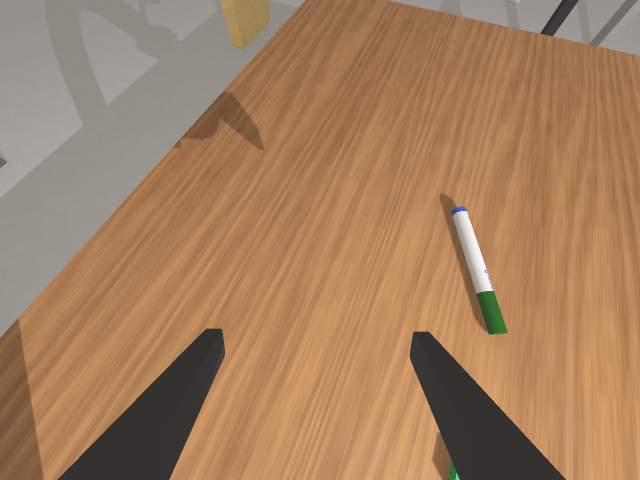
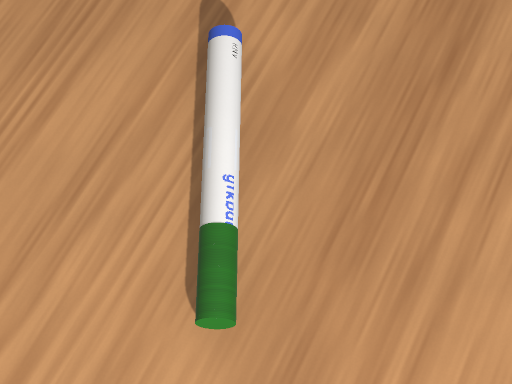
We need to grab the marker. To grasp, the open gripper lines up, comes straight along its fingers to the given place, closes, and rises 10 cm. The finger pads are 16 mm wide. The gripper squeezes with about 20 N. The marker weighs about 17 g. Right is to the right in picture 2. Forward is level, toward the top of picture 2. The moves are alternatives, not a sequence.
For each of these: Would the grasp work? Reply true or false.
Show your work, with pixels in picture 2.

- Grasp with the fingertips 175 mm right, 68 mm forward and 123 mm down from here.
Open fingertips: (112, 171) and (325, 183)
Their height above the table: 18 mm
Way in: clear.
The fingers overlap it by 5 mm from their tips.
They meet a corner or a slope.
That's too steep for friction to hold.
Answer: false

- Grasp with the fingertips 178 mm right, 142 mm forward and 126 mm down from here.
Open fingertips: (132, 31) and (324, 41)
Their height above the table: 15 mm
Way in: clear.
The fingers overlap it by 10 mm from their tips.
Width at the pads: 14 mm
Once gripped, the pads press on it about 15° from head-on.
Weight: about 17 g
Center of mass: (220, 167)
The pads can hold that.
Answer: true

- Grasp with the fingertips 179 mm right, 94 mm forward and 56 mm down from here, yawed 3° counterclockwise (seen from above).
Open fingertips: (94, 23) and (345, 25)
Their height above the table: 84 mm
Way in: clear.
Between the pads: nothing. They close 89 mm to the side of it.
Answer: false

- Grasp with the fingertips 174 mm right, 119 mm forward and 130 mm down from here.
Open fingertips: (121, 78) and (317, 89)
Their height above the table: 11 mm
Way in: clear.
The fingers overlap it by 16 mm from their tips.
Width at the pads: 16 mm
Once gripped, the pads press on it about 5° from head-on.
Weight: about 17 g
Center of mass: (220, 167)
The pads can hold that.
Answer: true

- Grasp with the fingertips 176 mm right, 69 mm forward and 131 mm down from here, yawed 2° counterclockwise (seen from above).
Open fingertips: (116, 180) and (324, 186)
Their height above the table: 10 mm
Way in: clear.
The fingers overlap it by 16 mm from their tips.
Width at the pads: 15 mm
Once gripped, the pads press on it head-on.
Weight: about 17 g
Center of mass: (220, 167)
The pads can hold that.
Answer: true

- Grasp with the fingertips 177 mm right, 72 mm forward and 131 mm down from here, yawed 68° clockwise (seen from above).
Open fingertips: (193, 93) and (254, 270)
Their height above the table: 10 mm
Way in: a finger hits the marker at (215, 285).
Answer: false

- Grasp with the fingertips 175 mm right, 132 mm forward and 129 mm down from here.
Open fingertips: (125, 53) and (318, 64)
Their height above the table: 12 mm
Way in: clear.
The fingers overlap it by 14 mm from their tips.
Width at the pads: 15 mm
Once gripped, the pads press on it about 5° from head-on.
Weight: about 17 g
Center of mass: (220, 167)
The pads can hold that.
Answer: true

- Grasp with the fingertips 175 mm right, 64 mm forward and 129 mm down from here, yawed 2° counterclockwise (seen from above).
Open fingertips: (113, 188) and (324, 194)
Their height above the table: 12 mm
Way in: clear.
The fingers overlap it by 14 mm from their tips.
Width at the pads: 15 mm
Once gripped, the pads press on it head-on.
Weight: about 17 g
Center of mass: (220, 167)
The pads can hold that.
Answer: true
